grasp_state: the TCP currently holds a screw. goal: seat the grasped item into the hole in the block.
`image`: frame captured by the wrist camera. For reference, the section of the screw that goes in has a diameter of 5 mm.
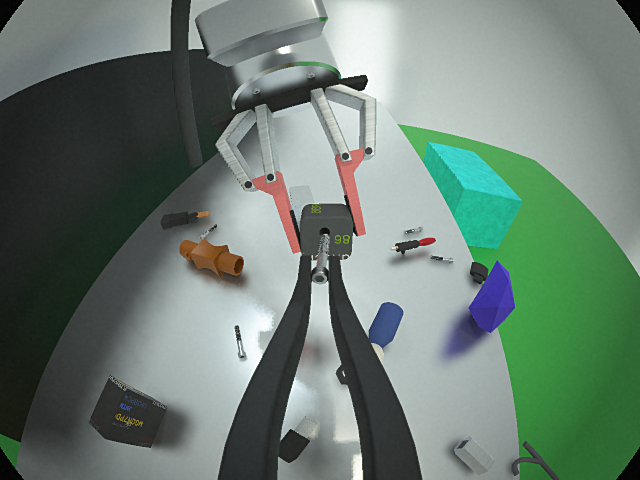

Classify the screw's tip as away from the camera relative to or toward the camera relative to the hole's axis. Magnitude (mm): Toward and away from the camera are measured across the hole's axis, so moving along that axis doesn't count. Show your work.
Leading end at (325, 237), hole at (324, 232)
Gap along the axis ≈ 11.4 mm
Pushed straight in, it lands at (325, 228)
Its miss has a component of 4.1 px toward the camera
Scale that way ≈ 1.5 px/mm
Offset = 4.1 / 1.5 = 2.7 mm
Answer: toward, 2.7 mm
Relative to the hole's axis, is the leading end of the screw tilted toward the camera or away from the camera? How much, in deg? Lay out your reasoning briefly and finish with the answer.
If it were straight, the screw would be seen about 29° from end-on
It's seen about 33° from end-on
Its back end leans 33 - 29 = 4° away from the camera, so its leading end points toward the camera
Answer: toward, 4°
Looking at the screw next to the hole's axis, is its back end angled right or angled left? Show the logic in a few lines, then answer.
Leading end at (325, 237)
30 mm back along its center line: (320, 273)
If it were straight, that would be at (326, 270)
The difference has a component of 6.7 px left
At about 2.26 px/mm, that's 6.7 / 2.26 = 3.0 mm
Its back end leans asin(3.0 / 30) = 6° that way, so its leading end points right
Answer: left
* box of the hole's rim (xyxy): [319, 227, 329, 236]
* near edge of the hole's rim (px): (324, 227)
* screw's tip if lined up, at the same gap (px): (324, 241)
